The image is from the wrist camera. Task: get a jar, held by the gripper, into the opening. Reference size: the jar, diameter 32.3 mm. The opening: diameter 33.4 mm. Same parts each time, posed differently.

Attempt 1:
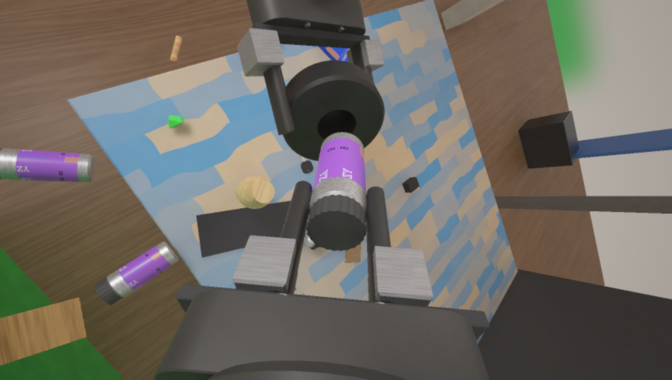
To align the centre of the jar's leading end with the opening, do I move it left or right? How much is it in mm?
right, 1.6 mm

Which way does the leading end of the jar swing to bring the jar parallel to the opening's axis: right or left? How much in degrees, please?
left, 11°

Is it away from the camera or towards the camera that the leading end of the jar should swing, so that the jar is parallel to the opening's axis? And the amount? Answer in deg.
towards, 17°
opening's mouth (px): (336, 126)
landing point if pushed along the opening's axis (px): (333, 122)

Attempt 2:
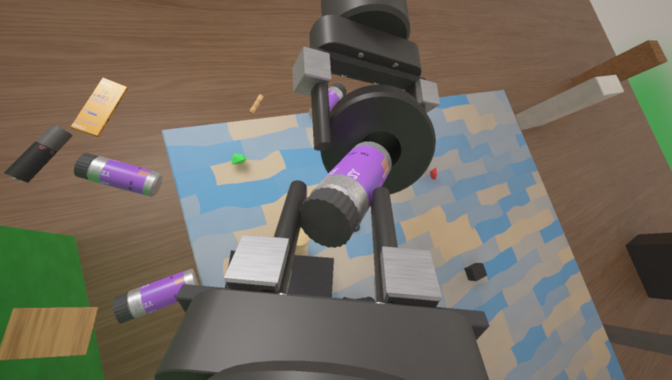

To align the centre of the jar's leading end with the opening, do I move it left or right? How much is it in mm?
right, 7.2 mm

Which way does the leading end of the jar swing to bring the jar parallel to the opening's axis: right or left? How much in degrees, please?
left, 20°

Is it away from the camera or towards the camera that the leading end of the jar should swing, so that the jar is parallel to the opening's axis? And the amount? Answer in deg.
towards, 7°
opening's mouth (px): (379, 152)
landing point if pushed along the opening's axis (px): (370, 155)

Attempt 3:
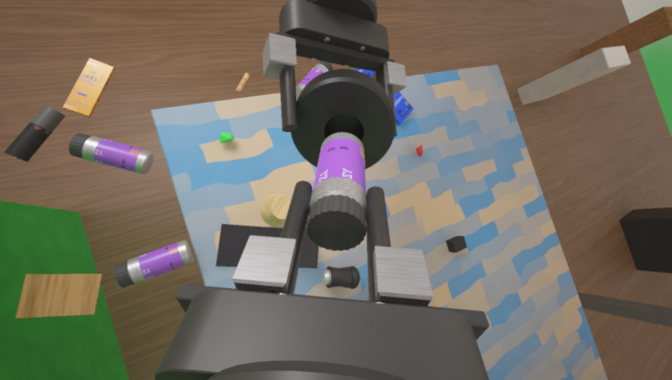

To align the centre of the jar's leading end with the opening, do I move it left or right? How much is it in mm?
0.0 mm

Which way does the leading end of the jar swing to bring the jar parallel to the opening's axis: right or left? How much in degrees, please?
0°

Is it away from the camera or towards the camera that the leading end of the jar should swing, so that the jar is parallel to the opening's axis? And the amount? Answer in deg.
0°
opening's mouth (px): (343, 132)
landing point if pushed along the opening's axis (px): (343, 132)

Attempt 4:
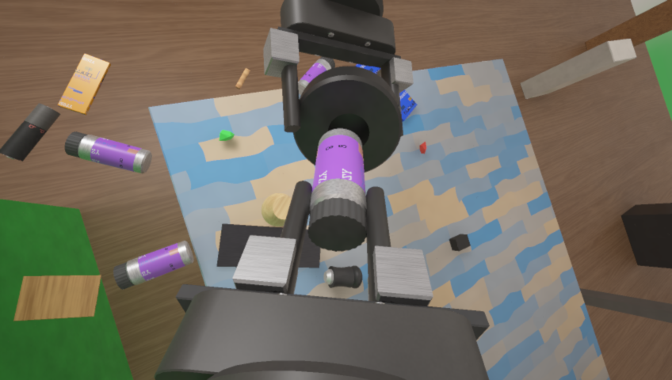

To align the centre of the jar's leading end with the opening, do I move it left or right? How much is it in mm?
right, 5.7 mm

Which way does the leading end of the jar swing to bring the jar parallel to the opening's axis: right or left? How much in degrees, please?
right, 2°

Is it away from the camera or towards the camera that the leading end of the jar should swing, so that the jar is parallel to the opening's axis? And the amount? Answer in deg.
away, 3°
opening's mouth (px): (348, 133)
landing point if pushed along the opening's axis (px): (341, 133)

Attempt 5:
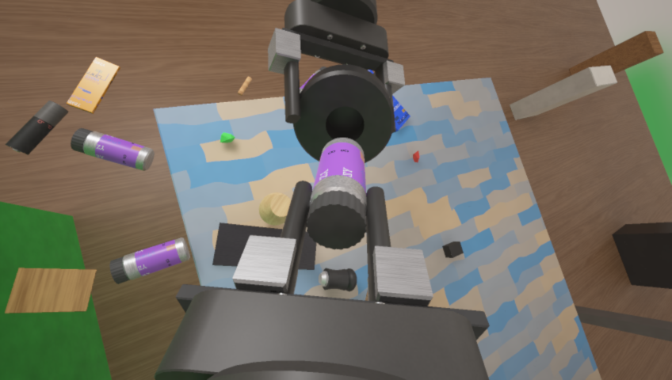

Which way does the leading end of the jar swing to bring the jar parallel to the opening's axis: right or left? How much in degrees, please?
left, 1°

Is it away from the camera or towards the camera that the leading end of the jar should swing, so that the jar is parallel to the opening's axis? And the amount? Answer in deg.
towards, 3°
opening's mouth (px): (344, 125)
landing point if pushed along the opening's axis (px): (344, 134)

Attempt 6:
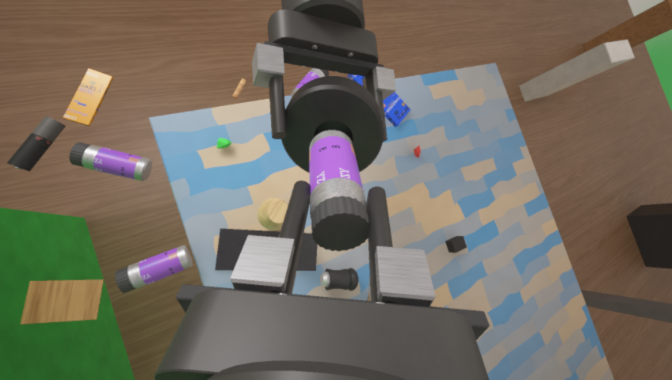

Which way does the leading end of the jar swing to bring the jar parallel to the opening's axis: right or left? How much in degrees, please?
right, 8°

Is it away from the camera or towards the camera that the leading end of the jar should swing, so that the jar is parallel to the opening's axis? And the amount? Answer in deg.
away, 1°
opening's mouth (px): (333, 138)
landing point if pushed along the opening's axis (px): (333, 130)
